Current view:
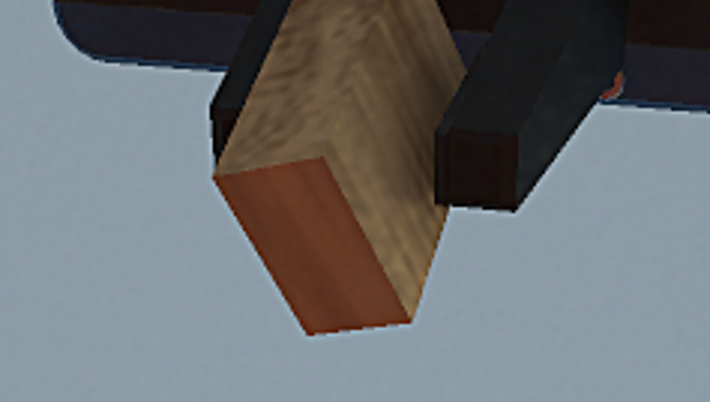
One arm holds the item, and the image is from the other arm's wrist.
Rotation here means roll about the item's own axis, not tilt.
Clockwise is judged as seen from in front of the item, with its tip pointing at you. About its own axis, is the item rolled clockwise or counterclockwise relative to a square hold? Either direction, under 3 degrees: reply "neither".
Counterclockwise
